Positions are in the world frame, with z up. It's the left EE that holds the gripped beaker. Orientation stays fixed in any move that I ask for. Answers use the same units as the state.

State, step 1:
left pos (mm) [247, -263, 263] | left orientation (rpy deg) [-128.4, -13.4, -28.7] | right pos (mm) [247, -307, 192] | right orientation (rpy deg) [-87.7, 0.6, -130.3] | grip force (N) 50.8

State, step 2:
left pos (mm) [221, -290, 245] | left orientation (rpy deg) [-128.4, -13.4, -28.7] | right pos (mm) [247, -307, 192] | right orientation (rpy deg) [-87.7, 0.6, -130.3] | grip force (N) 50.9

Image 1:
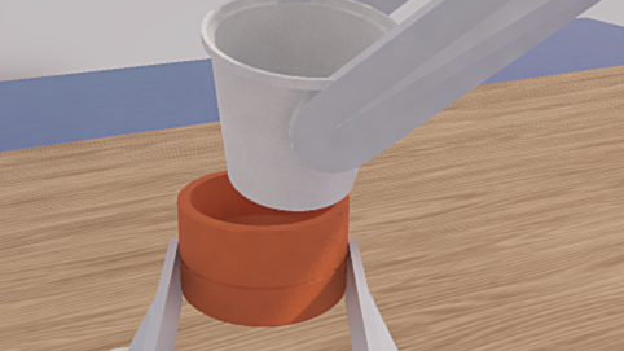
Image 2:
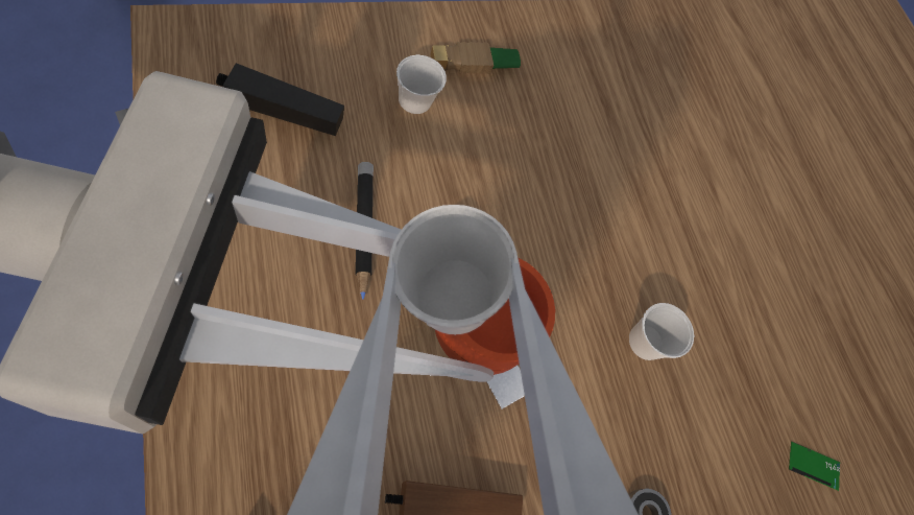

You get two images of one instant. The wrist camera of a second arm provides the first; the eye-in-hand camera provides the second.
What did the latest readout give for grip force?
50.9 N
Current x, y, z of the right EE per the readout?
[247, -307, 192]
